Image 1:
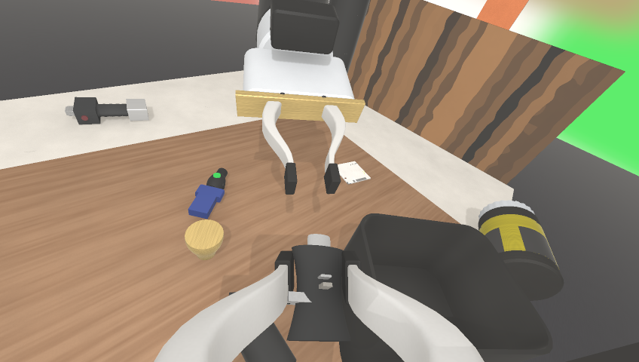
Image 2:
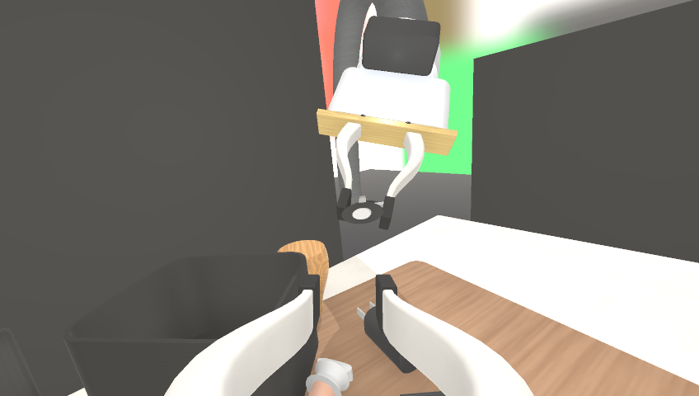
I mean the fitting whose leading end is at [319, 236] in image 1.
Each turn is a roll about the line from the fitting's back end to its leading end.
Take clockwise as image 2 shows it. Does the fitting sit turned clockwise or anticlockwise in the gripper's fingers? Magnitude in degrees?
anticlockwise, 18.9 degrees
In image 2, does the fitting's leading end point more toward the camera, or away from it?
toward
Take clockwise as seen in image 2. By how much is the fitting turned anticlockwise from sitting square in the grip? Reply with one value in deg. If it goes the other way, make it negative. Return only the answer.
18.9
